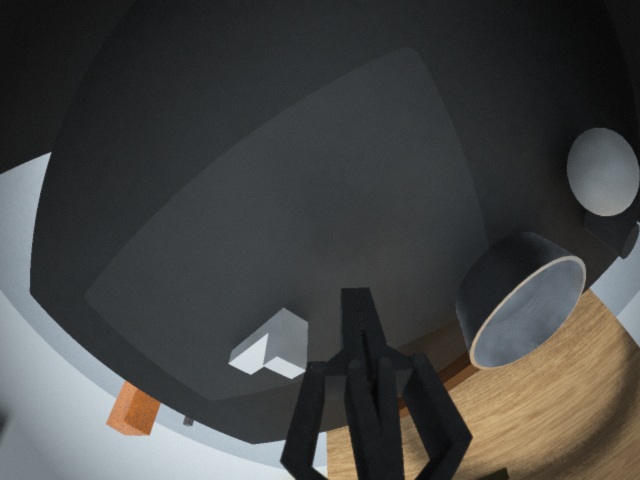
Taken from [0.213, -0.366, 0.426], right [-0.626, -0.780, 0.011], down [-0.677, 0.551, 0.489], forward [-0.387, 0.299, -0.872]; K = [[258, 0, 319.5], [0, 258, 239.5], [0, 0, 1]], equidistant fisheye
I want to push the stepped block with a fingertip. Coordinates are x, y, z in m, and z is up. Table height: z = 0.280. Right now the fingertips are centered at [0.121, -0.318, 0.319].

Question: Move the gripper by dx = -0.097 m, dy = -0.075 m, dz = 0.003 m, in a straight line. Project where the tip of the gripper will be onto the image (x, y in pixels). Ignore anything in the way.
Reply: [502, 321]

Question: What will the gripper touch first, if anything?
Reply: The pan

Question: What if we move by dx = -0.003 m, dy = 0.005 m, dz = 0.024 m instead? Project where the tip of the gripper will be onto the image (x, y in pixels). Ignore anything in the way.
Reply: [353, 341]

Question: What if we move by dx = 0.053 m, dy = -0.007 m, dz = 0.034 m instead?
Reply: [297, 275]

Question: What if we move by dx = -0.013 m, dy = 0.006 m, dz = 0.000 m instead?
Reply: [358, 319]

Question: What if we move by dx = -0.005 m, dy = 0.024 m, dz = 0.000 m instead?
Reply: [326, 325]

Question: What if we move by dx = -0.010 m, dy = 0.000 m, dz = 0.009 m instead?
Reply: [365, 322]

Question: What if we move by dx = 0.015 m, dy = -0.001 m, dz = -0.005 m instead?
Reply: [339, 282]

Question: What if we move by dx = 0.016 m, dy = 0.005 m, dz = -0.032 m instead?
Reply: [328, 259]
